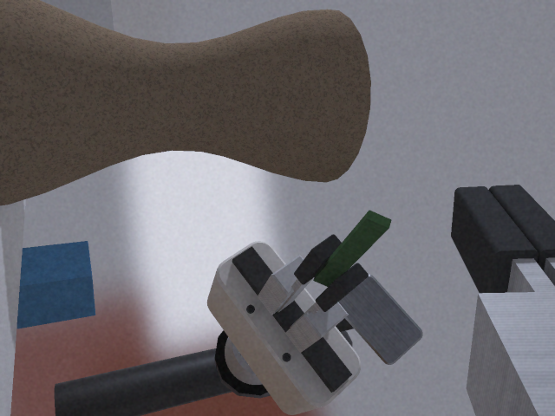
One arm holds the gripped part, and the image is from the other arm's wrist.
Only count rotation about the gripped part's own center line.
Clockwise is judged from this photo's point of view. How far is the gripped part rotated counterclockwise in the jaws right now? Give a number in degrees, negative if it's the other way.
+30
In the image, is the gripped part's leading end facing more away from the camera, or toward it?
toward
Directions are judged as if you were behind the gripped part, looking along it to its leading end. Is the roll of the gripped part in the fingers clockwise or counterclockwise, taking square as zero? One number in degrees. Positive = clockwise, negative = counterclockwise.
+30
